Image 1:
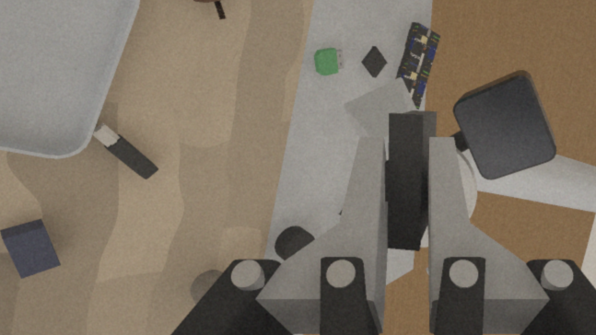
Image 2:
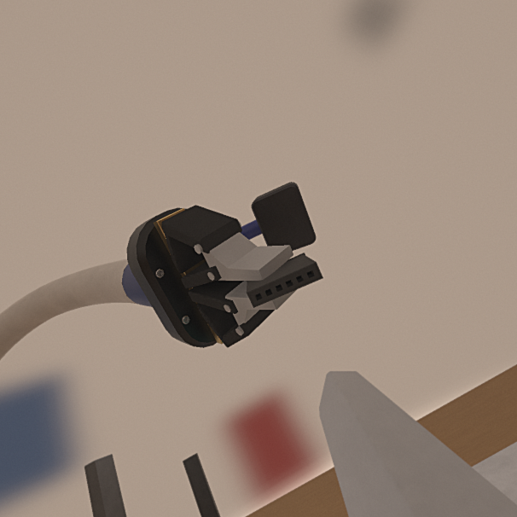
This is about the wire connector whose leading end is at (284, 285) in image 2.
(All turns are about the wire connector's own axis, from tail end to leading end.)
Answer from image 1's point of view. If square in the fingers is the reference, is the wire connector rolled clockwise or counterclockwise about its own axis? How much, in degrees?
Clockwise, 2°
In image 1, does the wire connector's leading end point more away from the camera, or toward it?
Away
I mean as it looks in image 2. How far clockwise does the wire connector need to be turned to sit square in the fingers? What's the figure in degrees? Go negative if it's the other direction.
2
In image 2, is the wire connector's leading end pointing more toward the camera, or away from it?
Toward
